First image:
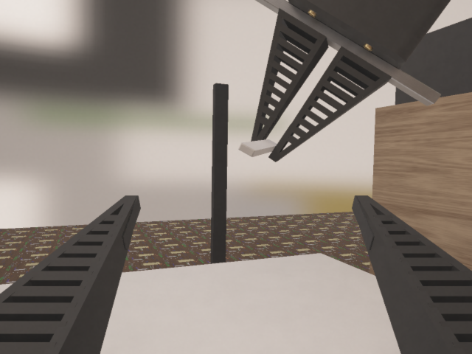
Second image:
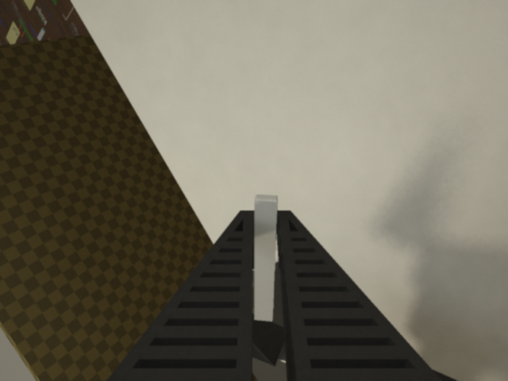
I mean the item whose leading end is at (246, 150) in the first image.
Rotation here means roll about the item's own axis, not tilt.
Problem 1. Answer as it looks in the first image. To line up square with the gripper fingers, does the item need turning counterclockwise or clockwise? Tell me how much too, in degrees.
Clockwise, 6 deg
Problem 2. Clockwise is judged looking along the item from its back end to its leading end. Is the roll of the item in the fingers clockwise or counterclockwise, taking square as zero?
Clockwise
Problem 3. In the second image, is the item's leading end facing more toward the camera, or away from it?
Away
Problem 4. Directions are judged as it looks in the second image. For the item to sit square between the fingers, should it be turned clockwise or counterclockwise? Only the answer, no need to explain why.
Counterclockwise
